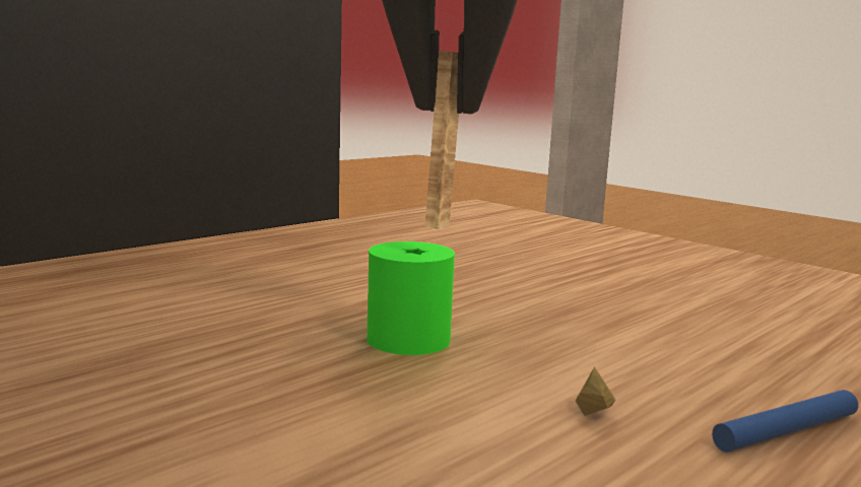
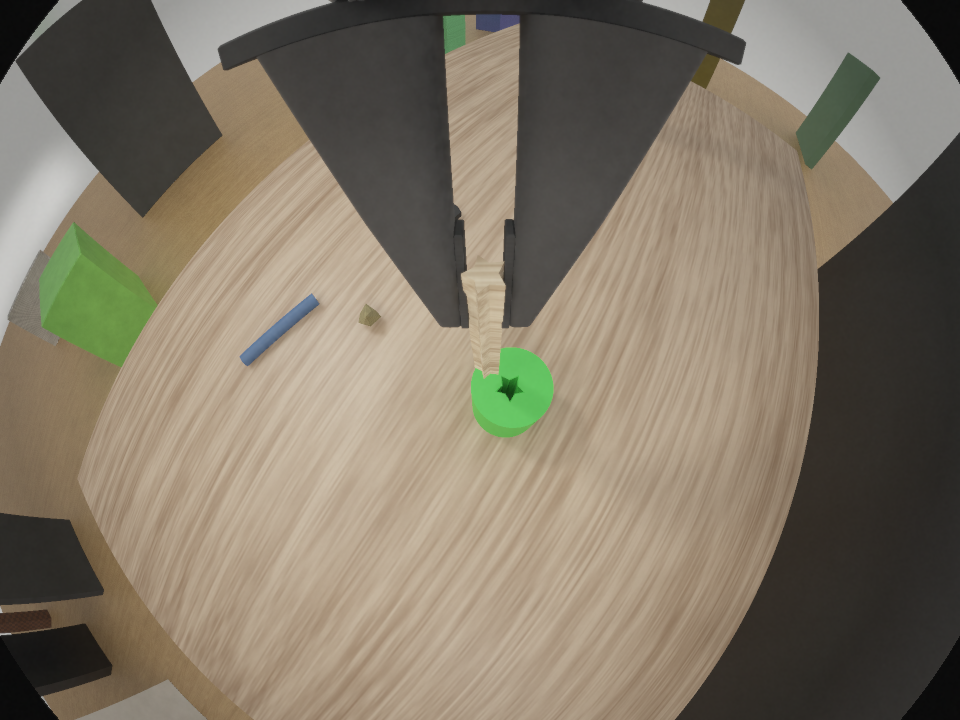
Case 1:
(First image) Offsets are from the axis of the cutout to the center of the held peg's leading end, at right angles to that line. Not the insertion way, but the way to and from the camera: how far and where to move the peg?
8.5 mm farther from the camera

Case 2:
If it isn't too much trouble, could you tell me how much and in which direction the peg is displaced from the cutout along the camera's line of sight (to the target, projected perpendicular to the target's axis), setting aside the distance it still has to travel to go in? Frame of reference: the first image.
8.5 mm toward the camera

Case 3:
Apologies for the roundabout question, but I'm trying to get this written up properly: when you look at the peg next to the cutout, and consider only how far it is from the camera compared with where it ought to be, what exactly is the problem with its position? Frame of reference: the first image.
It's too close to the camera

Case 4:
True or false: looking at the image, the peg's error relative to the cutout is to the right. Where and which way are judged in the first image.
True

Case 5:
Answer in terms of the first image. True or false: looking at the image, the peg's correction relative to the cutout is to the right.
False

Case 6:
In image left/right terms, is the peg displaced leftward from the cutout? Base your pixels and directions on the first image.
No

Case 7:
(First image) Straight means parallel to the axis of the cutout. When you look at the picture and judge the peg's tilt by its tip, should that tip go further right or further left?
The tip should go further right.
